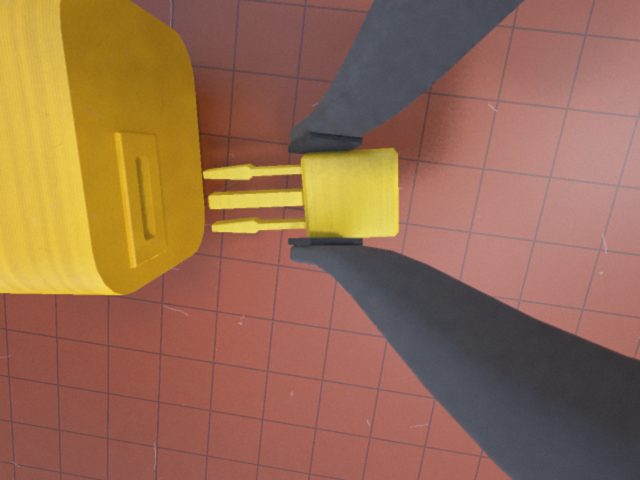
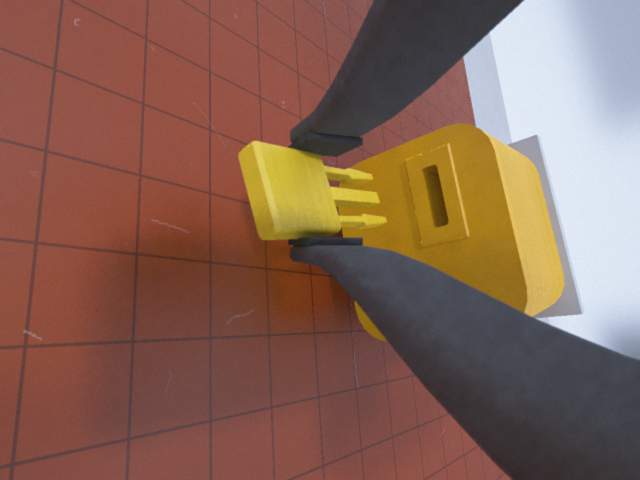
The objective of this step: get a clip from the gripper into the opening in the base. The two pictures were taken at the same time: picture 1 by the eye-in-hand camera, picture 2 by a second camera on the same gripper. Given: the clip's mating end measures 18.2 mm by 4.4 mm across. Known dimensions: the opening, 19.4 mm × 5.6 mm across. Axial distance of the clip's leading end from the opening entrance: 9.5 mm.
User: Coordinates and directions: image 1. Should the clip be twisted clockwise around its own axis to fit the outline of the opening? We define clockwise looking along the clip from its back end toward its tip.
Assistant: Yes
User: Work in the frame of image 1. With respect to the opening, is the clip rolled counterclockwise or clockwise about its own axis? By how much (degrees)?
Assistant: Counterclockwise, 7°
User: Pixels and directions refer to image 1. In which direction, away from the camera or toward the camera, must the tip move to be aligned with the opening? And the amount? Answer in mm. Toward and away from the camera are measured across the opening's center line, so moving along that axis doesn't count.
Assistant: Toward, 16 mm
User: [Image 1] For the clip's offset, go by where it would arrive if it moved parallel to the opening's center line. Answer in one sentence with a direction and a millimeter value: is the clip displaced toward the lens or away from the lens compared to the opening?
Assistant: It is displaced 16 mm away from the lens.
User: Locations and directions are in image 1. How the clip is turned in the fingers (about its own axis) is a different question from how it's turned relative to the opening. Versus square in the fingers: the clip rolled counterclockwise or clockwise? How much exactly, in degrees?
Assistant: Counterclockwise, 19°
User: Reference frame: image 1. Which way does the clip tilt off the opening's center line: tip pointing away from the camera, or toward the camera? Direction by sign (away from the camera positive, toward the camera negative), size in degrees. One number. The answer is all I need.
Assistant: 1
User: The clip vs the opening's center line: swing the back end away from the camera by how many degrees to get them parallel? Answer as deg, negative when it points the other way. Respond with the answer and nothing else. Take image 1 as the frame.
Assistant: 1
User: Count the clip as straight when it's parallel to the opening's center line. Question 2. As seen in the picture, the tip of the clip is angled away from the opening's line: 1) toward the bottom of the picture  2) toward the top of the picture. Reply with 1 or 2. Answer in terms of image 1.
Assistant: 1
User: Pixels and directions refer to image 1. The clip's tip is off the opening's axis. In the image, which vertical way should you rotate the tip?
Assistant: Up
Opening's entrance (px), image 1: (146, 198)
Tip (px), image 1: (210, 200)
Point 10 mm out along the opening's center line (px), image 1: (187, 198)
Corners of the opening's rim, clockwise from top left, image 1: (135, 156), (147, 156), (156, 236), (144, 241)
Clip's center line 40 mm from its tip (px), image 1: (358, 194)
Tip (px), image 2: (373, 200)
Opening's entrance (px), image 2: (434, 196)
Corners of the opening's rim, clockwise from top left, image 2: (420, 169), (436, 163), (449, 224), (432, 228)
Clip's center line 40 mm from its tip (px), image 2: (286, 192)
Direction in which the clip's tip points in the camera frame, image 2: [0.63, -0.03, 0.78]
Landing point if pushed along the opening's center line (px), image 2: (389, 202)
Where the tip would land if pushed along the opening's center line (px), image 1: (177, 200)
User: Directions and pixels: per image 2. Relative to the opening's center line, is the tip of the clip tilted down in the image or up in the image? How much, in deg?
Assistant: Up, 1°
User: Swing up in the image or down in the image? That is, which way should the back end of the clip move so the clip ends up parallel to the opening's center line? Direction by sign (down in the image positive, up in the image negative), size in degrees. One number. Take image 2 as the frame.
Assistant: -1
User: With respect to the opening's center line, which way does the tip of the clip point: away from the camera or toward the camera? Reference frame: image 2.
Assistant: Away
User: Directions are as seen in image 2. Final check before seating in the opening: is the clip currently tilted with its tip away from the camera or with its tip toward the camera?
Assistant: It is tilted with its tip 2° away from the camera.
